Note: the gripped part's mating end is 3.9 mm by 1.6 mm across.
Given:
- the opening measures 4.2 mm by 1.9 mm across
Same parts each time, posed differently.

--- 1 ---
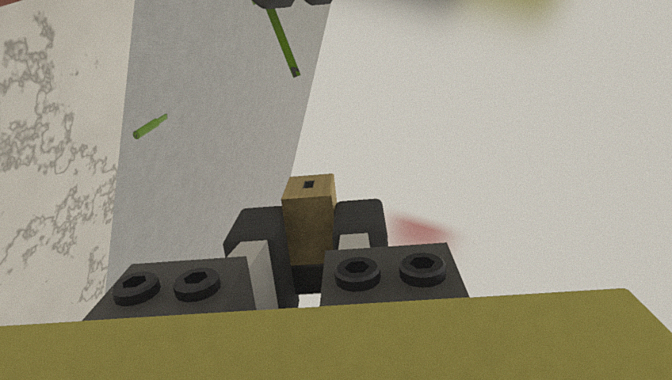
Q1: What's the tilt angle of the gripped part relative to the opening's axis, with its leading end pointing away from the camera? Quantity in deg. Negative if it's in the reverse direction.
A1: +3
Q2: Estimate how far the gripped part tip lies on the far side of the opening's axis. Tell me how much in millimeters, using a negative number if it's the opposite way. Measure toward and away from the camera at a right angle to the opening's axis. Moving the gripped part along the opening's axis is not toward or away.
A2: +3
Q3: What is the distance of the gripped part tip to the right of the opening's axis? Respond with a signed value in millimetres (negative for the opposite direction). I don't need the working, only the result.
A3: 0
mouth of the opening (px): [308, 184]
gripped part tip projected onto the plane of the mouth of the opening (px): [309, 179]
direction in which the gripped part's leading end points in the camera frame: [0.34, 0.85, 0.41]

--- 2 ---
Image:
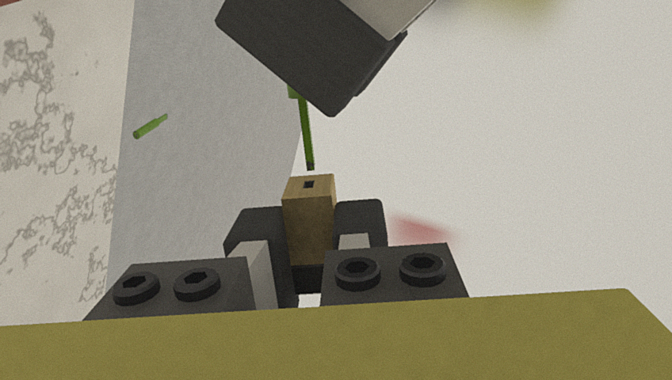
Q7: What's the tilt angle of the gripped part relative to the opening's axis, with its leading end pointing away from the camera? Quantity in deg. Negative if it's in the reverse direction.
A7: -1
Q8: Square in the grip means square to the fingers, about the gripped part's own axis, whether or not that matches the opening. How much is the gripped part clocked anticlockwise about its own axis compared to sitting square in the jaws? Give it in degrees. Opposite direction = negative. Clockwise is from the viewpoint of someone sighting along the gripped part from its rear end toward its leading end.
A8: +17
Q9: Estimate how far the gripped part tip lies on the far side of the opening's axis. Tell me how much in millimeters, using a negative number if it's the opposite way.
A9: -2
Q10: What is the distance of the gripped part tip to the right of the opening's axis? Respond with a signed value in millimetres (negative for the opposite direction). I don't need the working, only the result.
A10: +1
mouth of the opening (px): [308, 184]
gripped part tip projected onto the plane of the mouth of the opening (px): [313, 187]
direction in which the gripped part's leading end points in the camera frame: [0.10, 0.93, 0.36]

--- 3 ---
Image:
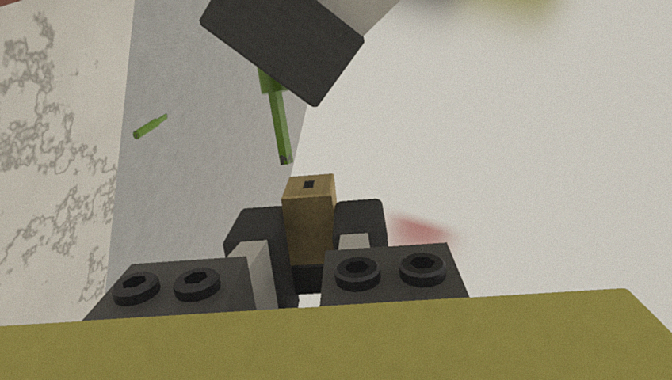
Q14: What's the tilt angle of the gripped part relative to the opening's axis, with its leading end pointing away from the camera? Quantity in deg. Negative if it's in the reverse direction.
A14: -13
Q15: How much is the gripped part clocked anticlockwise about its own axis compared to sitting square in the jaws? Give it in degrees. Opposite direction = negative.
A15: -8
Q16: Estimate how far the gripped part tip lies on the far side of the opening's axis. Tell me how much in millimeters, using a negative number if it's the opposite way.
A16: +1
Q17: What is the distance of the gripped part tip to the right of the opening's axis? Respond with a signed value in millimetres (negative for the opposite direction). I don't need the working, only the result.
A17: -4
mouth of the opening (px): [308, 184]
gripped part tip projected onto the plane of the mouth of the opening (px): [290, 185]
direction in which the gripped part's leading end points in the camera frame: [0.15, 0.98, 0.15]

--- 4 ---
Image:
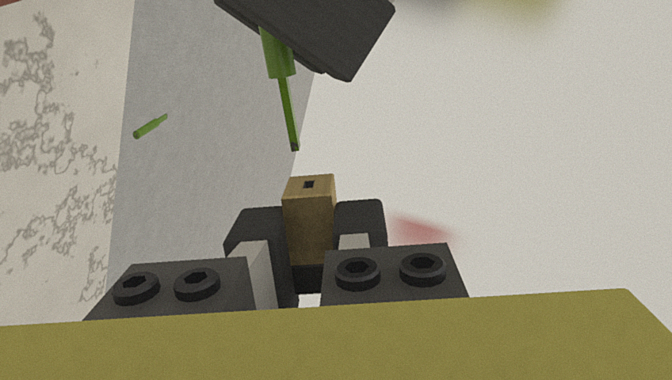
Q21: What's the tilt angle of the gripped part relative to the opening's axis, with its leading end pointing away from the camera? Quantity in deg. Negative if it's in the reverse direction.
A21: 0
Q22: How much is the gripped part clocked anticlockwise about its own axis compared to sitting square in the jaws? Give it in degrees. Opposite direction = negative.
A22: -18
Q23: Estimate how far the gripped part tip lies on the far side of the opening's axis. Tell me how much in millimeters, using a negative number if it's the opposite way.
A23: 0
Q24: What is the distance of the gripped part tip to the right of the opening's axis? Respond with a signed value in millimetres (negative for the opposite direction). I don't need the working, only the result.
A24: -2
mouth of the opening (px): [308, 184]
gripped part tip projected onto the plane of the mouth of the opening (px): [301, 186]
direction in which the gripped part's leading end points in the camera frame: [0.15, 0.92, 0.36]

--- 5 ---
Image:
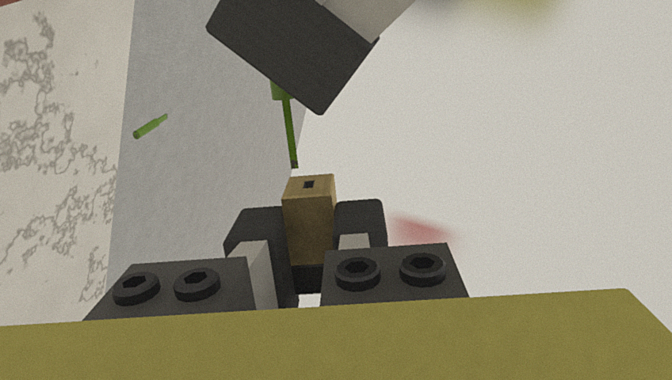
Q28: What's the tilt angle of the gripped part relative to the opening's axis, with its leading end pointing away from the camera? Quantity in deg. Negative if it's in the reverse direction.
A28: -1
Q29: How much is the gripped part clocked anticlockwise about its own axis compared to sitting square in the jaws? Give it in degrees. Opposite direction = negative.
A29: +16
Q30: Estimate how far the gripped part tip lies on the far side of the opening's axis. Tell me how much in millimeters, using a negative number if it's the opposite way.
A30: +3
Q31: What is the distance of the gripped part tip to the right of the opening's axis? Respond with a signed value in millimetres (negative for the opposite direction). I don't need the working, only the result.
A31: -3
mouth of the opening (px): [308, 184]
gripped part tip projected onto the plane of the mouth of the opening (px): [296, 180]
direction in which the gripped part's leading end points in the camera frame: [0.10, 0.93, 0.35]

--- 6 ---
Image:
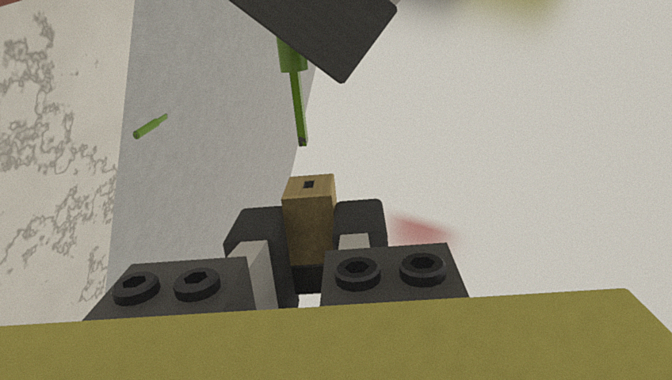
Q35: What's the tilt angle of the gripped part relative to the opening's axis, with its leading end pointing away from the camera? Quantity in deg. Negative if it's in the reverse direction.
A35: 0
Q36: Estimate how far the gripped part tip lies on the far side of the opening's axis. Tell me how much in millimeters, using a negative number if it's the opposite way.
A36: 0
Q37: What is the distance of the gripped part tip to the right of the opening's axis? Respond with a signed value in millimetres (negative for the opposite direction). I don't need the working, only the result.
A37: 0
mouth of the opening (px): [308, 184]
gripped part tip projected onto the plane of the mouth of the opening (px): [308, 184]
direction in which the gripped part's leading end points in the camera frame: [0.09, 0.93, 0.37]

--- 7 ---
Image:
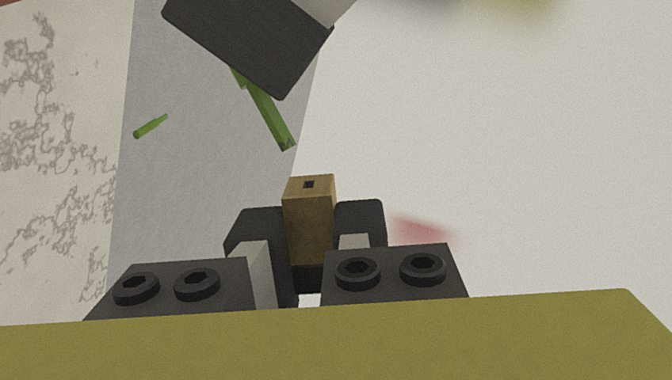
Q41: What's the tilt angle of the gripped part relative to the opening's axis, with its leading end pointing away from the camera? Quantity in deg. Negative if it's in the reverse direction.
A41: -15
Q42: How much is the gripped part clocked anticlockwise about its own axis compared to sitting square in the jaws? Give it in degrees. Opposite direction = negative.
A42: -17
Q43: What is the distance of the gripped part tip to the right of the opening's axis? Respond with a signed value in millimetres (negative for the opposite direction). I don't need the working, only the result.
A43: -3
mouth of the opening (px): [308, 184]
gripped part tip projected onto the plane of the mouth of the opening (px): [294, 185]
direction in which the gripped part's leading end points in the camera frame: [0.47, 0.87, 0.14]

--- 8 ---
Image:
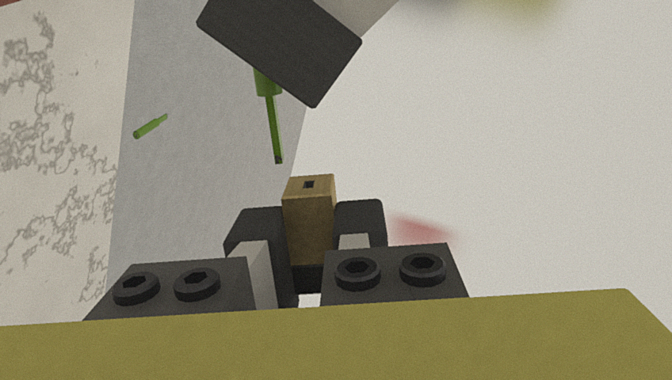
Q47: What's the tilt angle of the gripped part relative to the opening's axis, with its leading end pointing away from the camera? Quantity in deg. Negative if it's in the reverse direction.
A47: 0
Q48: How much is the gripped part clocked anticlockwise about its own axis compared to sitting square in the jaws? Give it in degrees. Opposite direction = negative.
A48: 0
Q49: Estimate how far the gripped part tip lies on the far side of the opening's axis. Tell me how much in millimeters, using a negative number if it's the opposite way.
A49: +5
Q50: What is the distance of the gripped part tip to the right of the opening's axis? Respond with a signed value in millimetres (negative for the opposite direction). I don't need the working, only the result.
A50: -6
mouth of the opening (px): [308, 184]
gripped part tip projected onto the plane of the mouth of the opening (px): [282, 179]
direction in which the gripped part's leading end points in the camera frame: [0.09, 0.93, 0.37]
